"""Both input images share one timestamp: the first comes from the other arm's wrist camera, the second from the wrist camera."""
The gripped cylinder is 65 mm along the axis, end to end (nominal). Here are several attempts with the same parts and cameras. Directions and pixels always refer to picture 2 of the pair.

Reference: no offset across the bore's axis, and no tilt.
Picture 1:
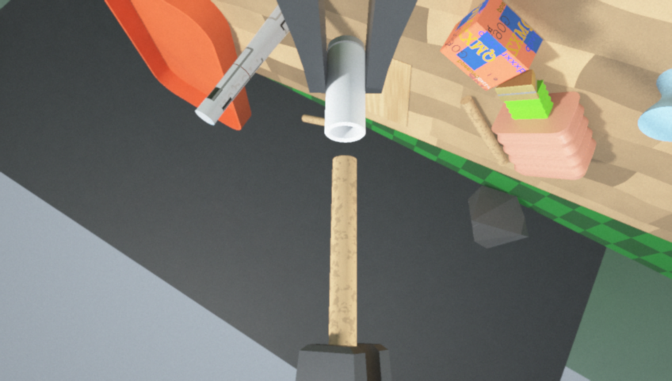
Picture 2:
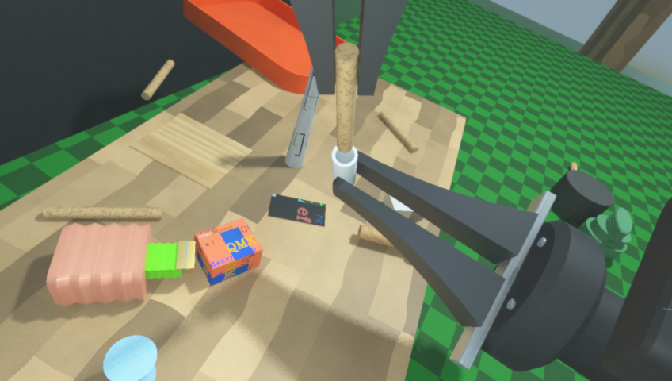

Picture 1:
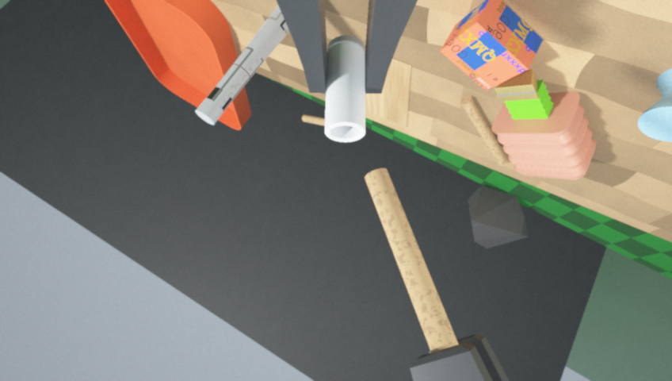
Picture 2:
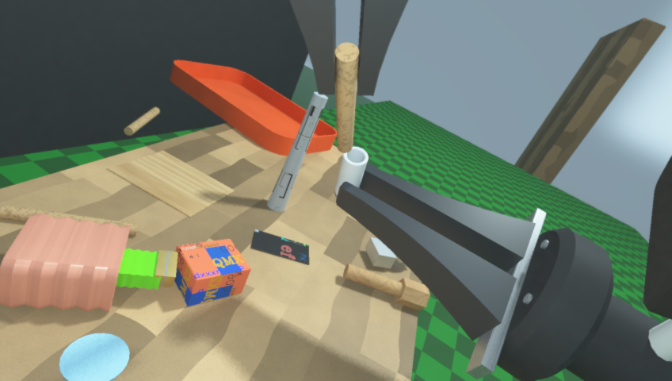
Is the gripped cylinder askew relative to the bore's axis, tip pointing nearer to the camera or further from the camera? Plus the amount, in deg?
19° further

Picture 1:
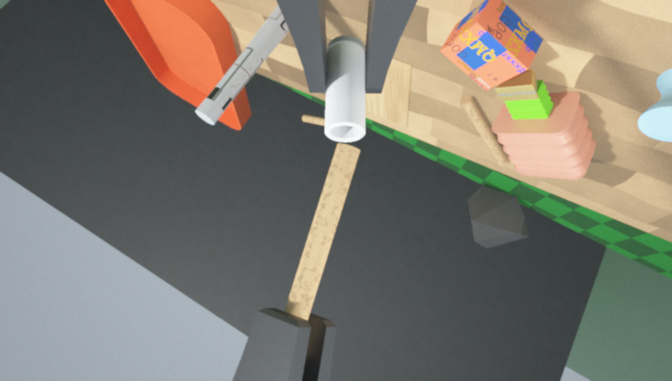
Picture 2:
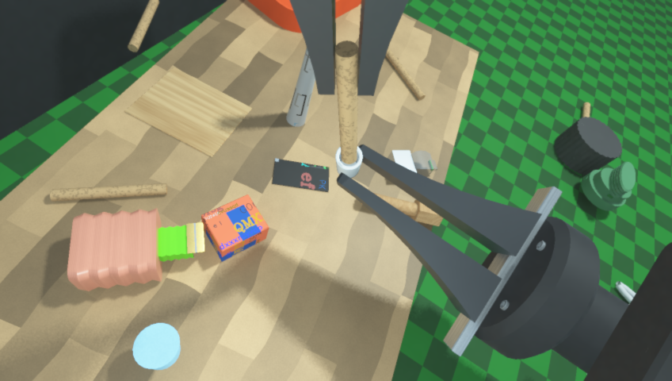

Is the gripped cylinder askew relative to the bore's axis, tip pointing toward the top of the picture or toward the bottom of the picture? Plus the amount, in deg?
21° down

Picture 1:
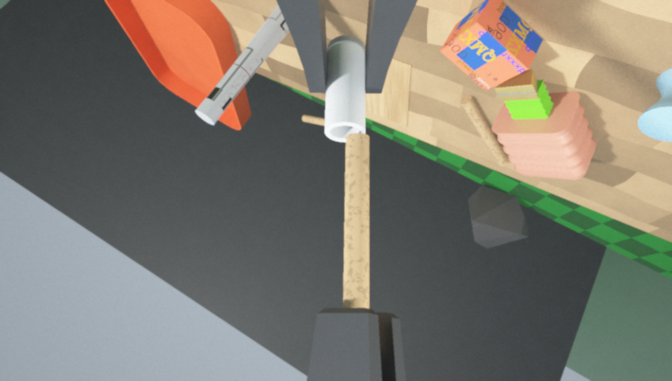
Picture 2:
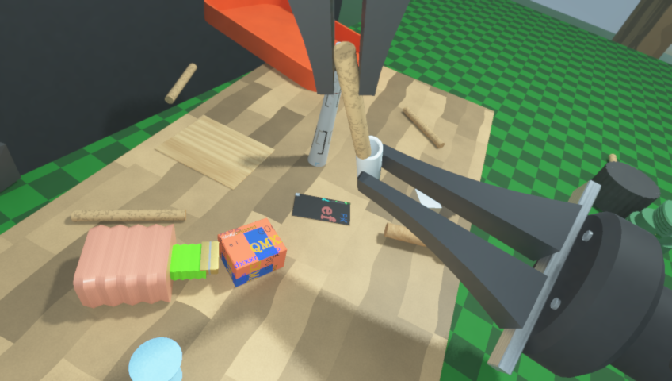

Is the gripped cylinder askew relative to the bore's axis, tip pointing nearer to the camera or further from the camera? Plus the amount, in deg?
4° nearer

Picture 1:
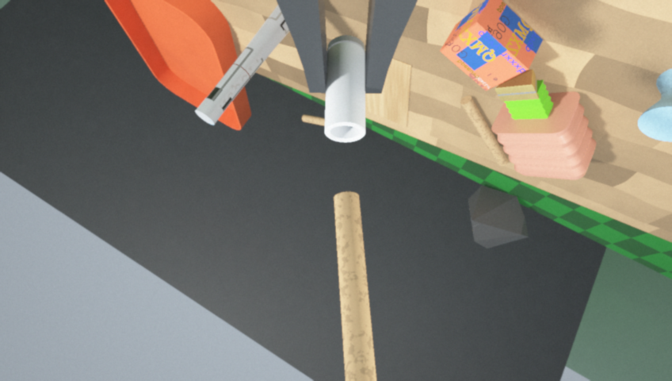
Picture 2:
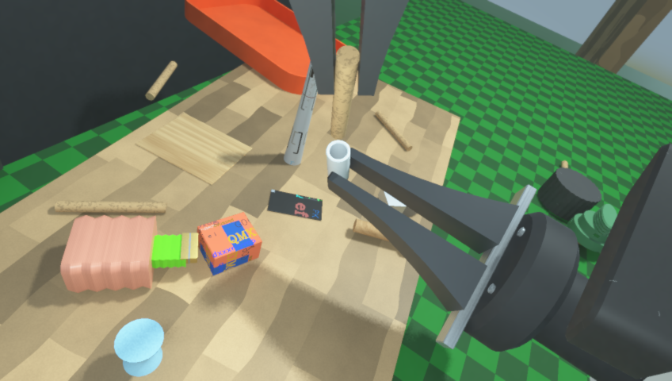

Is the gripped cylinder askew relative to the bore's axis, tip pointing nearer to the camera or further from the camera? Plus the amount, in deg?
8° further

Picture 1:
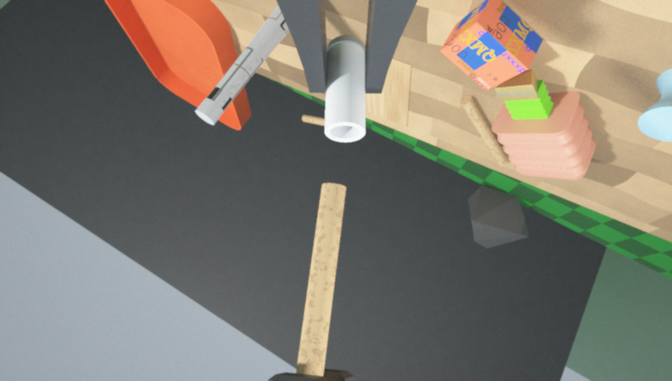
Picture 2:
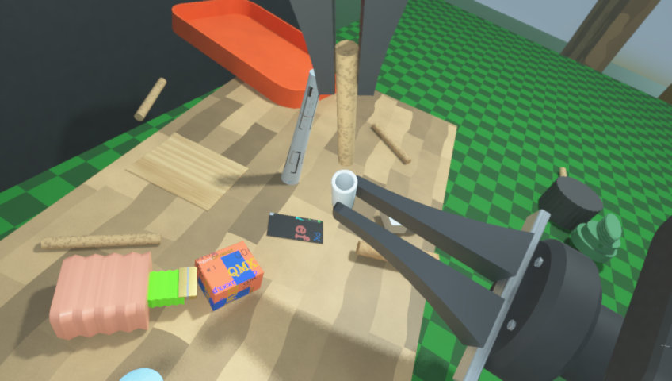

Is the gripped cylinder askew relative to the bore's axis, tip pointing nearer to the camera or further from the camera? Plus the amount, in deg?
8° nearer
